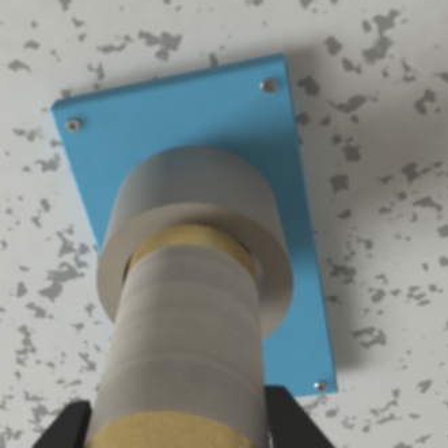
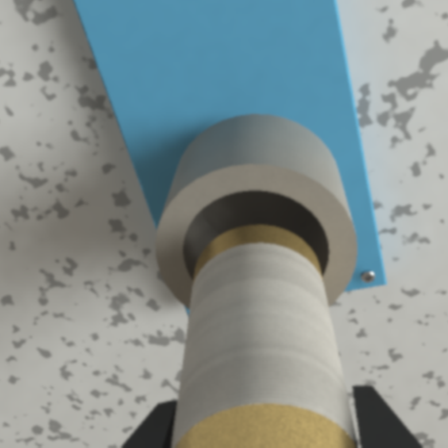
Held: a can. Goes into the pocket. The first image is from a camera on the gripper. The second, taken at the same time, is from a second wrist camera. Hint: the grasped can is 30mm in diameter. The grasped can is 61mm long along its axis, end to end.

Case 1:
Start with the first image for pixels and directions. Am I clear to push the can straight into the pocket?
No. Tilt the can's back end 2.2 deg right, pivoting on its leading end. Shift the can 5.1 mm to the far side. Then push it straight in.
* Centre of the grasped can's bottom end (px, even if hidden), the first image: (192, 272)
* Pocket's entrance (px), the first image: (193, 287)
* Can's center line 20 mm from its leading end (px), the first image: (187, 336)
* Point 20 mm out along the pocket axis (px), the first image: (192, 351)
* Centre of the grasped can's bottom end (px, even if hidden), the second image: (257, 273)
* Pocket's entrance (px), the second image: (255, 254)
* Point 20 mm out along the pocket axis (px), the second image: (254, 314)
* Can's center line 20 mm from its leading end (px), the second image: (259, 335)
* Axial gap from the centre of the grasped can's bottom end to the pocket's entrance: 0.7 mm
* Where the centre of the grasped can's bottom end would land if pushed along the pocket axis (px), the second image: (257, 271)
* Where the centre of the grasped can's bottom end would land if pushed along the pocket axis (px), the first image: (192, 270)
